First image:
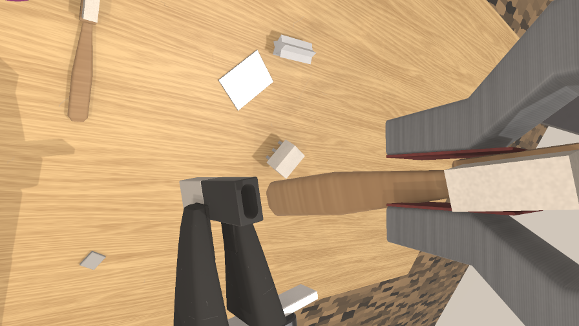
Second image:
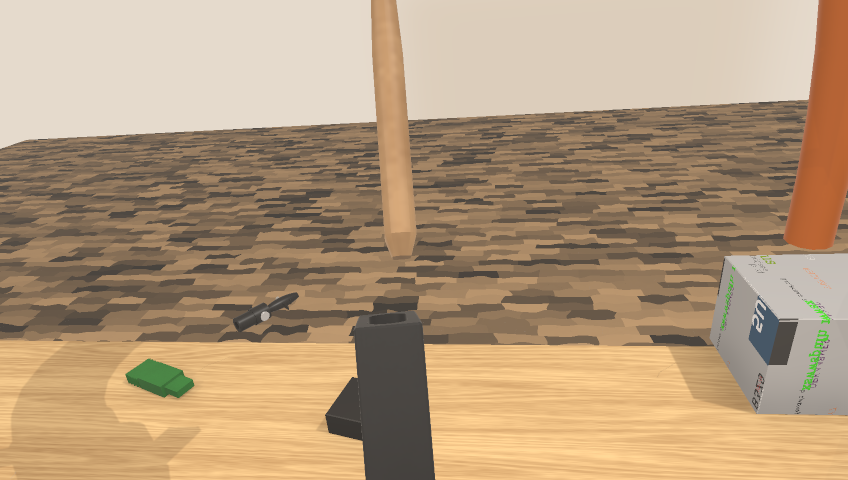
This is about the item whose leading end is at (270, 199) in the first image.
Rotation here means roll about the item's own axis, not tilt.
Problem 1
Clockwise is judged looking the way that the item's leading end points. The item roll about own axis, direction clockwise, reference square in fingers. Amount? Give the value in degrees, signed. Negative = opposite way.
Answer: -10
